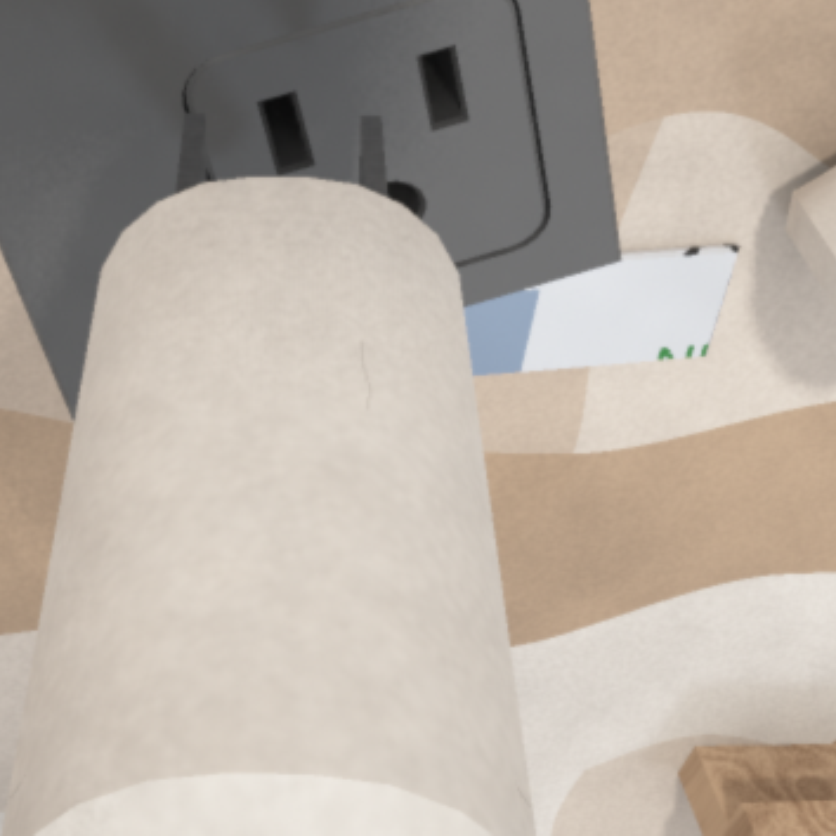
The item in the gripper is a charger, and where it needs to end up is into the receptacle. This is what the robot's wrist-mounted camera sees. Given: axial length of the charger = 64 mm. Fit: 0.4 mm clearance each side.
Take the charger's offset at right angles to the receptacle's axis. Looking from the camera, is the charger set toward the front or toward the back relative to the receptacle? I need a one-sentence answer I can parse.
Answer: It is set toward the front.

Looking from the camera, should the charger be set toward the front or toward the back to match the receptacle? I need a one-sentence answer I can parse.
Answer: It should be set toward the back.

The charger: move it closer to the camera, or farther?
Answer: Farther

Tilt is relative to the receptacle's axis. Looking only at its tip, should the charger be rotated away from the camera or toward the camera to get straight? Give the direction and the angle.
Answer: Toward the camera, 11°

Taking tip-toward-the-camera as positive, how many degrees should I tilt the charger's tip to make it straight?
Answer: 11 degrees

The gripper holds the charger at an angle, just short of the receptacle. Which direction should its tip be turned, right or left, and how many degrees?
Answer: Left, 9 degrees

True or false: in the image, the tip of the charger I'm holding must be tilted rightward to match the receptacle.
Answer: False

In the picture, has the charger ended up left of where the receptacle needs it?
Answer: Yes

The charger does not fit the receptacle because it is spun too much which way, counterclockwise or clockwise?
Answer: clockwise
